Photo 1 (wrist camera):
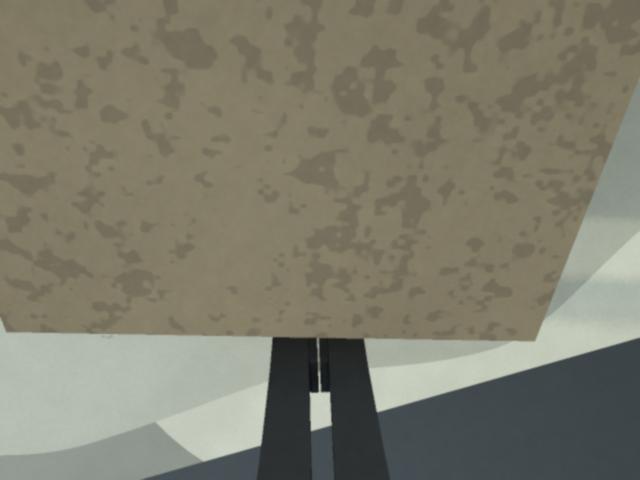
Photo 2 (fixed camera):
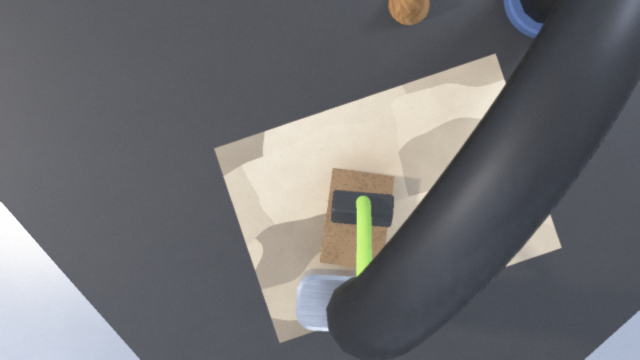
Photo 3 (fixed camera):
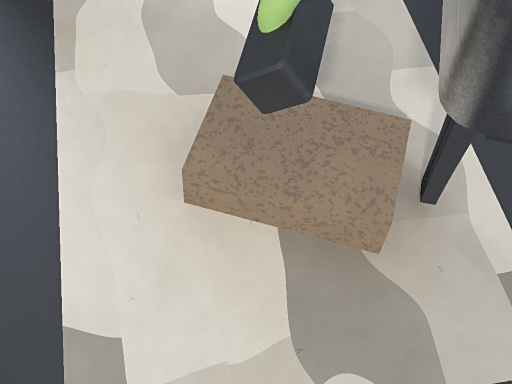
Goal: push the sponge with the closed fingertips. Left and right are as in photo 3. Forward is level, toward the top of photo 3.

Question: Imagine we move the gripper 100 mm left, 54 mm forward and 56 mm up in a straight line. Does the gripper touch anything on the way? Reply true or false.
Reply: true
